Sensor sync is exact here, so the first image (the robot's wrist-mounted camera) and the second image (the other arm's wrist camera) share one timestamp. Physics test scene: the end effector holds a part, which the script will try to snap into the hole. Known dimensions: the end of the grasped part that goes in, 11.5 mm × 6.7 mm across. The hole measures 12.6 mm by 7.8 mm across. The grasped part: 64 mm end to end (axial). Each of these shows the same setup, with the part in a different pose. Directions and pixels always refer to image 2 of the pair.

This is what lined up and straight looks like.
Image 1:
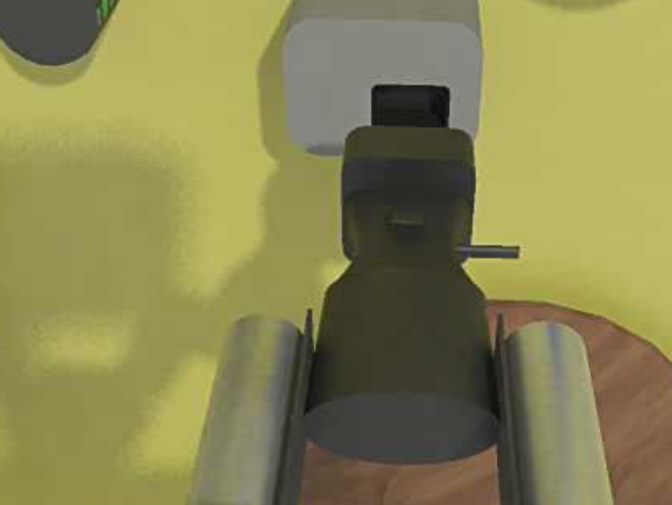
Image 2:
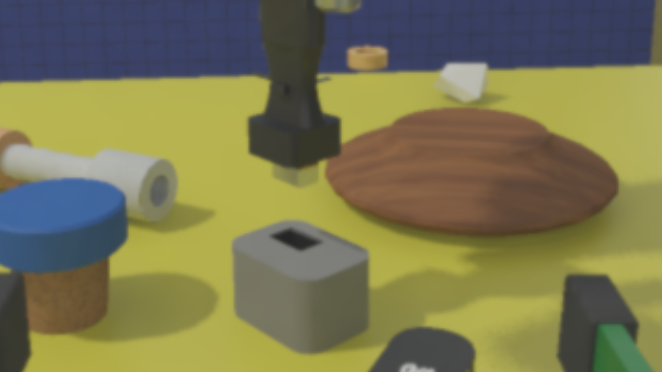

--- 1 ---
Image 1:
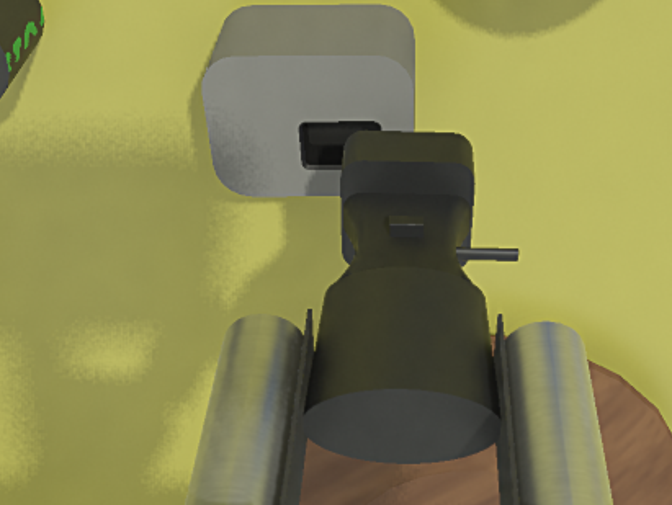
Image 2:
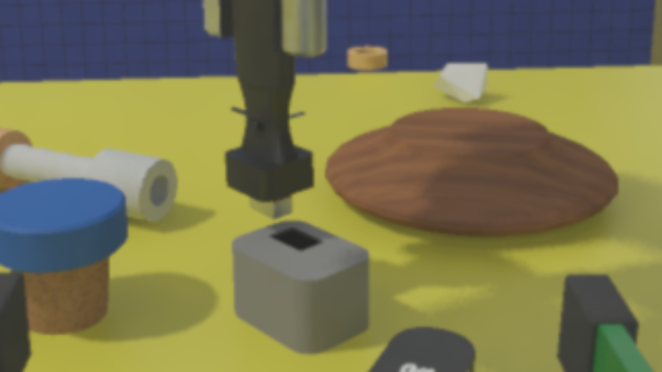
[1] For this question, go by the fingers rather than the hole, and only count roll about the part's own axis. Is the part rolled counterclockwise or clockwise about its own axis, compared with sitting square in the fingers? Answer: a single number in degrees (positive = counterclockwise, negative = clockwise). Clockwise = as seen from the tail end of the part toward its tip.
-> 0
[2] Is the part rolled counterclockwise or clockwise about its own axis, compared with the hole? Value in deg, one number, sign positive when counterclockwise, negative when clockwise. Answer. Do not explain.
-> -2
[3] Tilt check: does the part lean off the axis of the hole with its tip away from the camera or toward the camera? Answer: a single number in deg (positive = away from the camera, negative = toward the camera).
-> 1
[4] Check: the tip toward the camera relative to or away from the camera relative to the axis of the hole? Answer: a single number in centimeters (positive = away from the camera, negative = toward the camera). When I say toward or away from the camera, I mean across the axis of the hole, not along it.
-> 0.91

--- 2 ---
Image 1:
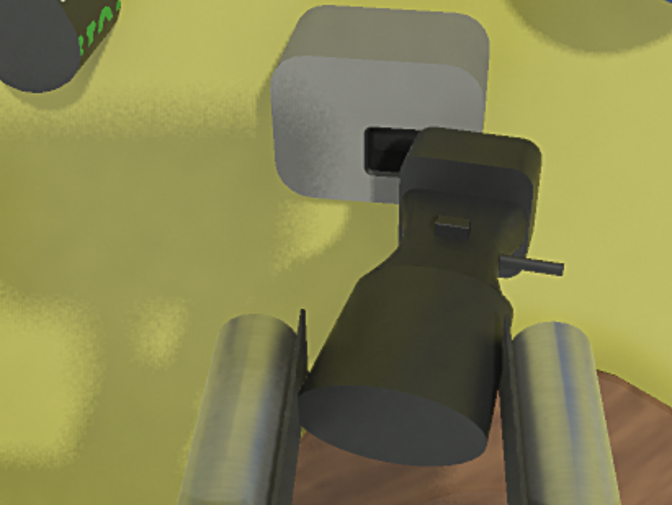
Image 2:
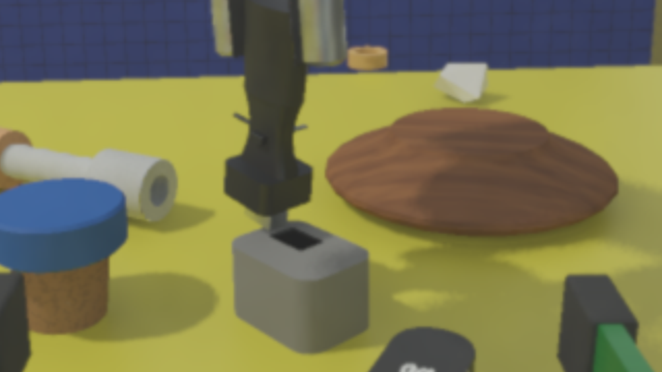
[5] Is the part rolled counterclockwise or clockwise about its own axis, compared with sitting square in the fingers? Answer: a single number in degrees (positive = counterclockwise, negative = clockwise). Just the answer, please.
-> 0
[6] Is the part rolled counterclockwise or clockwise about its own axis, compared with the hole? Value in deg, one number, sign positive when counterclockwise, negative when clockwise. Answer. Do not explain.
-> 0
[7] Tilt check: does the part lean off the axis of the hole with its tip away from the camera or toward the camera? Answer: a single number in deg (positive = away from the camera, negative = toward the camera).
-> 6
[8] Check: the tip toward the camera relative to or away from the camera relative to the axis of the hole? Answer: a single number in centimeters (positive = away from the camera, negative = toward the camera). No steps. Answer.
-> 0.99
